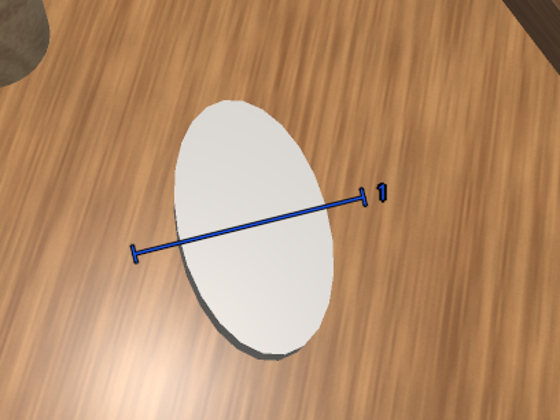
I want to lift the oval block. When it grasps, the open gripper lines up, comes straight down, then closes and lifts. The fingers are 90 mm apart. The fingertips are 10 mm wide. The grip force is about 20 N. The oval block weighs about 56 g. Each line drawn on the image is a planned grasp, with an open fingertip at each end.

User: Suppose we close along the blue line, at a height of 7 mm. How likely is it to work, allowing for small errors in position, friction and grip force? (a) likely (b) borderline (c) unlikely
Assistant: a
